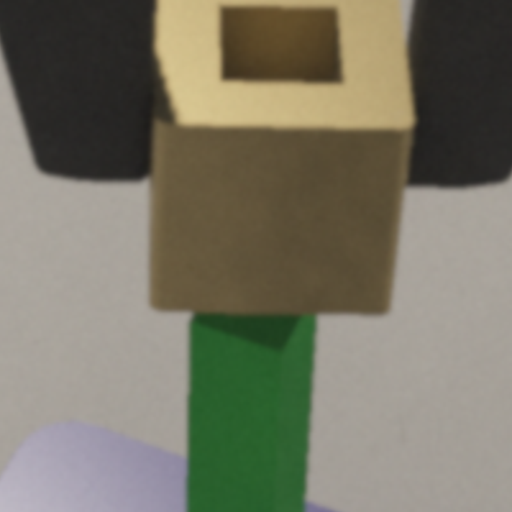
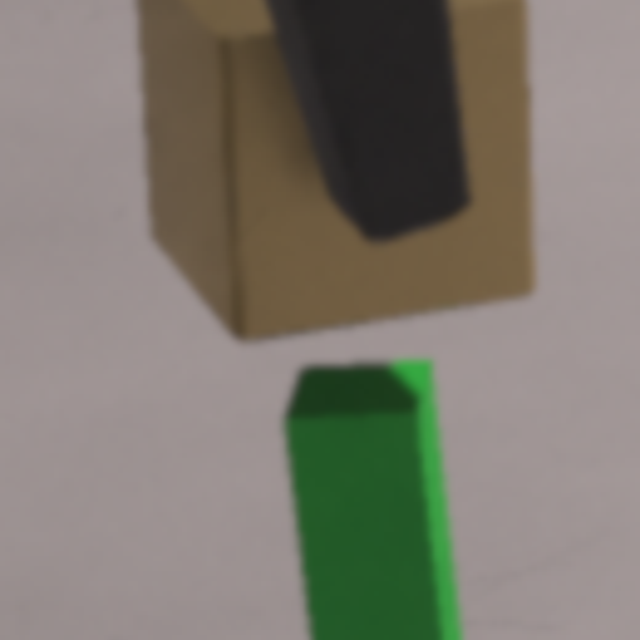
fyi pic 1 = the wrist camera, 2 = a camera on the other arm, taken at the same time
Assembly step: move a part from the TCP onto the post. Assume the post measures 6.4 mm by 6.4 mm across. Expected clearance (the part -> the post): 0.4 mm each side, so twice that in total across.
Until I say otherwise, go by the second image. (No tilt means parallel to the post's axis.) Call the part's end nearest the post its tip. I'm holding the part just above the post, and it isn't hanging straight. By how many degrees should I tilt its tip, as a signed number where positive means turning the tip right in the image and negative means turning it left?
4°
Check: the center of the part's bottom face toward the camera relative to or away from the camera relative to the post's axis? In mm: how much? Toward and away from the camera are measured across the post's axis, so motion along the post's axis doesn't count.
toward, 0.6 mm
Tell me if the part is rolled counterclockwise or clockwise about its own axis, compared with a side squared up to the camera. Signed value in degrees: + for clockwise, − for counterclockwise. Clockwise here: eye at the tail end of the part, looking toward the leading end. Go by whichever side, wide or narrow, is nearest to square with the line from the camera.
-17
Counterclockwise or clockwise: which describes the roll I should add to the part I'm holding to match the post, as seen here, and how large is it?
Clockwise, 24°.
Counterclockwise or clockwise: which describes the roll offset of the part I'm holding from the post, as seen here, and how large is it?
Counterclockwise, 24°.
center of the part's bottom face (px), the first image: [266, 233]
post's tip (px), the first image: [254, 302]
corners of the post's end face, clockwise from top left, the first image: [228, 253], [319, 283], [281, 352], [188, 320]
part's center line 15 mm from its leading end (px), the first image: [280, 48]
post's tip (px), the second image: [358, 388]
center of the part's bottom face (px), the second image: [342, 267]
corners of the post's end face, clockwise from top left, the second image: [299, 365], [431, 358], [417, 411], [282, 419]
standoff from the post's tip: 6.7 mm
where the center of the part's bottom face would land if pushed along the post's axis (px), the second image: [356, 393]
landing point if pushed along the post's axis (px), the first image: [263, 305]
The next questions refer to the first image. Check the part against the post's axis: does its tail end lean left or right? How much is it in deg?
right, 1°
